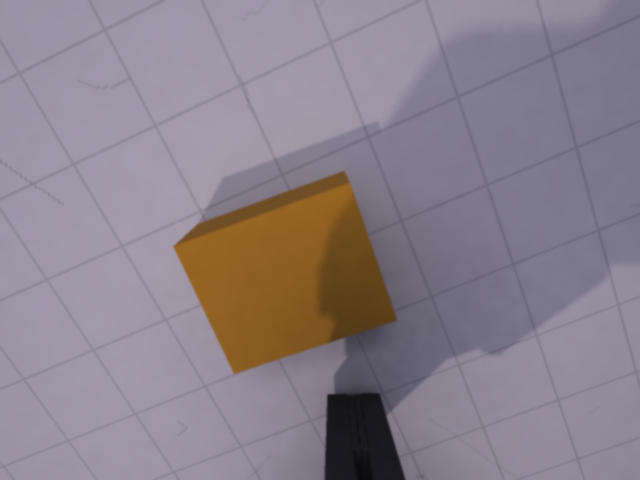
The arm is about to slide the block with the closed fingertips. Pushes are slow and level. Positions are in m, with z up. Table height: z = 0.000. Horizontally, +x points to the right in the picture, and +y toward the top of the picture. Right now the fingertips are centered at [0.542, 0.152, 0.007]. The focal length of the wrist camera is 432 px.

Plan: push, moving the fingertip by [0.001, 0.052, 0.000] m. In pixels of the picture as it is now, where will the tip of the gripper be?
[359, 273]

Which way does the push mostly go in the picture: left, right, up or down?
up

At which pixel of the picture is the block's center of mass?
[291, 268]

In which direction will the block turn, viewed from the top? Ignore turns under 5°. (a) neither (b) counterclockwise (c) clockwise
b
